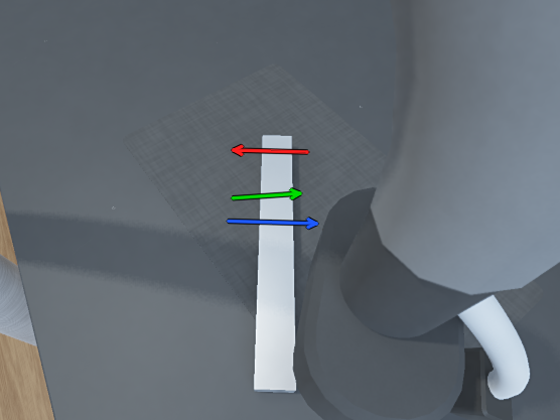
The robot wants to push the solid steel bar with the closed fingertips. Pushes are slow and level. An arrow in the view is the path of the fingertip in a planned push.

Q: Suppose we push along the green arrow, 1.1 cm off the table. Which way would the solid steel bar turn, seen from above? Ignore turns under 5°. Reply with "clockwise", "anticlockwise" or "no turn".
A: clockwise
